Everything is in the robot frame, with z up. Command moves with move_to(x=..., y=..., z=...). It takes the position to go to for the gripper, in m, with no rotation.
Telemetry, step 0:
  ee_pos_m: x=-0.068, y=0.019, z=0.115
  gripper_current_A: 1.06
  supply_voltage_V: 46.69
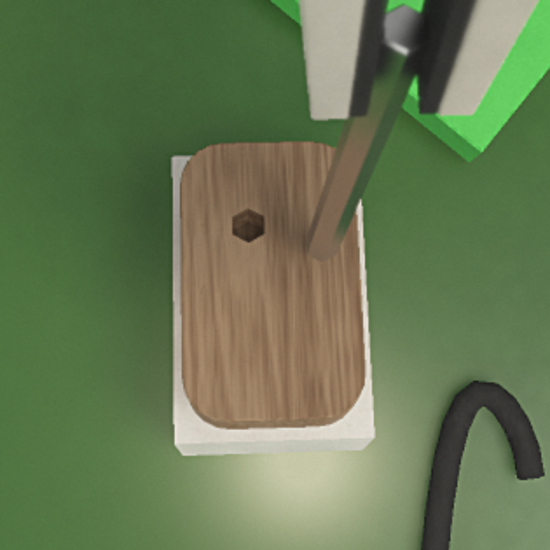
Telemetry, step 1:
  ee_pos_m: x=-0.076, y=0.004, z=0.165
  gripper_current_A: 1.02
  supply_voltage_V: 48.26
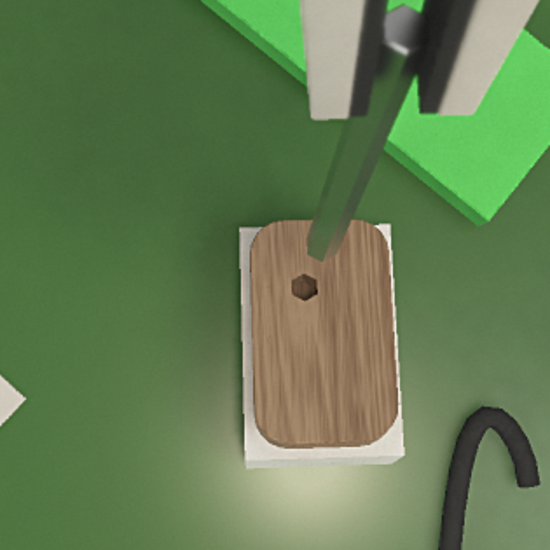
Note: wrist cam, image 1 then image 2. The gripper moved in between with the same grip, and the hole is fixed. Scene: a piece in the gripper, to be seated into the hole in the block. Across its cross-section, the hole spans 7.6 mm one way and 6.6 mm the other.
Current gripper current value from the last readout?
1.02 A
